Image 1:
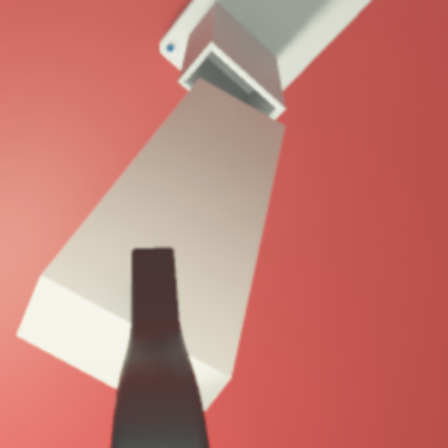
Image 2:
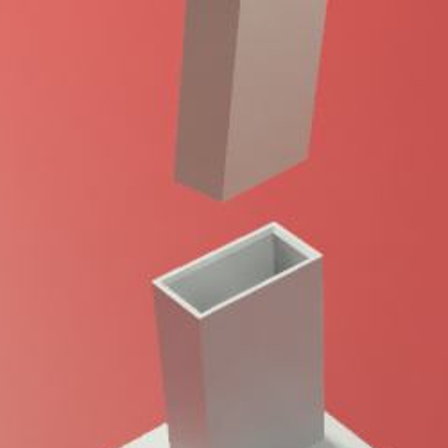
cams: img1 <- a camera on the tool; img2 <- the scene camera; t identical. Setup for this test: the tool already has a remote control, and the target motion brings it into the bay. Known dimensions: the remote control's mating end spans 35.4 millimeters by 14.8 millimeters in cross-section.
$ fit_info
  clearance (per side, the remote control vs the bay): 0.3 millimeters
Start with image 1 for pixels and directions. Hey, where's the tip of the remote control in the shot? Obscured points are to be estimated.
(232, 119)
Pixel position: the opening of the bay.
(232, 95)
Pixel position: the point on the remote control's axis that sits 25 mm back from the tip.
(222, 141)
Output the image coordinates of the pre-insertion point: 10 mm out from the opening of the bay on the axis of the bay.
(231, 104)
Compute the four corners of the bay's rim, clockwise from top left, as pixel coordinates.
(211, 51), (276, 109), (250, 135), (186, 80)
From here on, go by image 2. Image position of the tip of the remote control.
(241, 169)
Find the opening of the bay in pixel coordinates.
(238, 268)
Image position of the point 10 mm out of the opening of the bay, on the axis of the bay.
(236, 237)
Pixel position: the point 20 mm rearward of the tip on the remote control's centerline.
(249, 93)
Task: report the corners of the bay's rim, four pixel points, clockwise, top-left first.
(164, 282), (272, 229), (309, 255), (201, 310)
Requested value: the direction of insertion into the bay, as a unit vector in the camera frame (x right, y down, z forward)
[-0.01, 0.72, 0.69]
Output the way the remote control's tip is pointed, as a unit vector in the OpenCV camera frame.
[-0.13, 0.79, 0.59]
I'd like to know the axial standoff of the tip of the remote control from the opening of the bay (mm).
30.7 mm
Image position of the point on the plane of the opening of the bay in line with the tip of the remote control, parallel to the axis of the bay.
(247, 270)
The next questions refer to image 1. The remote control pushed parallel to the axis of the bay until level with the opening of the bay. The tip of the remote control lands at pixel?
(233, 89)
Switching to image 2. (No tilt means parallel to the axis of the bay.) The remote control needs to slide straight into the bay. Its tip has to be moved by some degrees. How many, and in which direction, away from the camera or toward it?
6 degrees, away from the camera.
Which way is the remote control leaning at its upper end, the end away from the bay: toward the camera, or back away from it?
Back away from it
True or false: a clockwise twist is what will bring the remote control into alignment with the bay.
True
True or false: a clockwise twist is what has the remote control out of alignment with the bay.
False
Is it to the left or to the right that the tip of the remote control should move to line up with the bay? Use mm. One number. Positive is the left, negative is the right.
2.3
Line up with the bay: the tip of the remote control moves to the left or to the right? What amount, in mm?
Left, 2.3 mm
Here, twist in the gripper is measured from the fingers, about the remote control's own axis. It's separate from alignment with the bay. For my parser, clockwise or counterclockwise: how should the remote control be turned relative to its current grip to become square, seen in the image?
counterclockwise
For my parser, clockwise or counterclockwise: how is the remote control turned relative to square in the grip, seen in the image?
clockwise
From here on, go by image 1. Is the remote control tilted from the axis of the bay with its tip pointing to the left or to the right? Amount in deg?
Right, 8°
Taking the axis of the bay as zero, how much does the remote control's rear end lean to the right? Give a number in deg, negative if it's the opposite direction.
-8
